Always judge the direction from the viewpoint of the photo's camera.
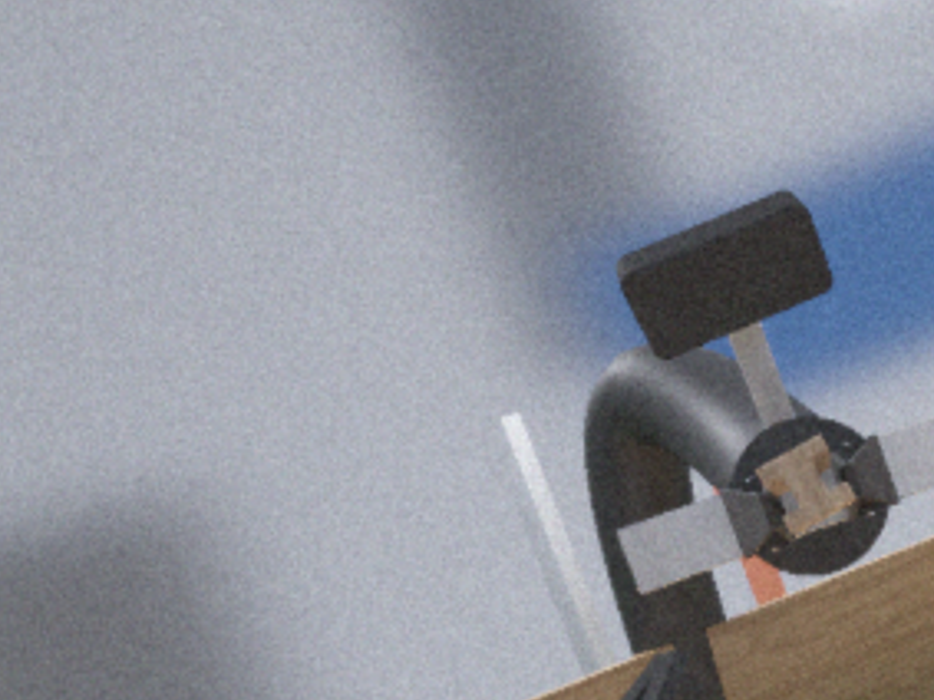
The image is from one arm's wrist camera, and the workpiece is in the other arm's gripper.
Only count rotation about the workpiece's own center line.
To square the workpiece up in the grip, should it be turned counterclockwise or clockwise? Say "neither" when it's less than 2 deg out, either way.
clockwise
